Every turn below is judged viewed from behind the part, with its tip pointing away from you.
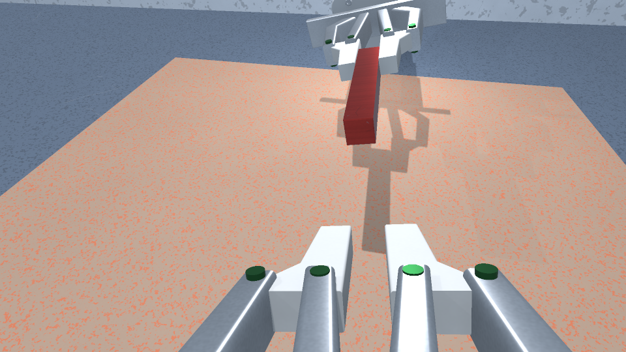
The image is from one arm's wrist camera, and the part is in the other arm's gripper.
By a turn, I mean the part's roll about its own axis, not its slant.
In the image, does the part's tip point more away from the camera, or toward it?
toward
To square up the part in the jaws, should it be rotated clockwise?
yes
